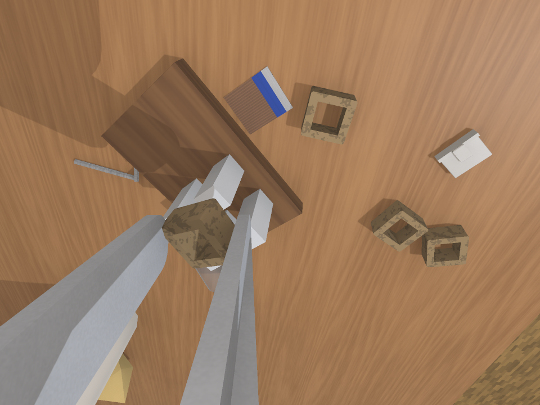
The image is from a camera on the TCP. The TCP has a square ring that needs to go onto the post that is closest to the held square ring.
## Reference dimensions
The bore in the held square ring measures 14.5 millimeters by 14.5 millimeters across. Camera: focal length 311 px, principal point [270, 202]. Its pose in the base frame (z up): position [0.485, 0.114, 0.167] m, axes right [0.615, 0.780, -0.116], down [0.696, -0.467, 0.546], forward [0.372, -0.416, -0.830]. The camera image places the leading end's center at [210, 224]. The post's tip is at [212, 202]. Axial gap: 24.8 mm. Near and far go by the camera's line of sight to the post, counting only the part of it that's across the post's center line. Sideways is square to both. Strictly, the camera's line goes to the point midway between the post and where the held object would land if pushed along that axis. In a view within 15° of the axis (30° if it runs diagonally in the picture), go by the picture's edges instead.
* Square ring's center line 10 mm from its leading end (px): [198, 243]
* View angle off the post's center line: 37.3°
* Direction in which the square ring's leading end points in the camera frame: [0.31, -0.63, 0.71]
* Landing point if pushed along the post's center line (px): [224, 192]
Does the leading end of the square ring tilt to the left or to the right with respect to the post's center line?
Right
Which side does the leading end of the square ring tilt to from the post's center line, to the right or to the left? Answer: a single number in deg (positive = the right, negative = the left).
6.5
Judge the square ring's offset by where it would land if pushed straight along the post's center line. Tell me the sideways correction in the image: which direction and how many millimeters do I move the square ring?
Left, 3 mm
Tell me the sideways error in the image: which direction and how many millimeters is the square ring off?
Right, 3 mm
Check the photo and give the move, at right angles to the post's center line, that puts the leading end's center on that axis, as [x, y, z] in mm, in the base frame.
[0.6, -8.9, 0.0]
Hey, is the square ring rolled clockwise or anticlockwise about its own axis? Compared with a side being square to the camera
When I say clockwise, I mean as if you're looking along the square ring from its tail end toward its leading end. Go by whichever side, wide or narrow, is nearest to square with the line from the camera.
Clockwise
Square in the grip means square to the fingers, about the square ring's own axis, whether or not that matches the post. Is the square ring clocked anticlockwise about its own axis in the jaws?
Yes
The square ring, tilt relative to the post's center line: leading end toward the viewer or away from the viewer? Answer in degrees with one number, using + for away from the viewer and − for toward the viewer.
-12.3
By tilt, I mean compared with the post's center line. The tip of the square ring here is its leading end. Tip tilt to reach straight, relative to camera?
12.3° away from the camera.
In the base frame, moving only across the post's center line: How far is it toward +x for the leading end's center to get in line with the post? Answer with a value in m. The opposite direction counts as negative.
0.001
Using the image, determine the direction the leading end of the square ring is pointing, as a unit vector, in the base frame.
[0.01, 0.24, -0.97]
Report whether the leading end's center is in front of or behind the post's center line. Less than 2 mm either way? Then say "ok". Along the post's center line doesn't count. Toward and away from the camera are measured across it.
In front
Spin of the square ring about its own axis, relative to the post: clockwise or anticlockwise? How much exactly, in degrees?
Clockwise, 10.1°
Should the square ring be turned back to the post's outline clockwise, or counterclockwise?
counterclockwise
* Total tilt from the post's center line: 13.9°
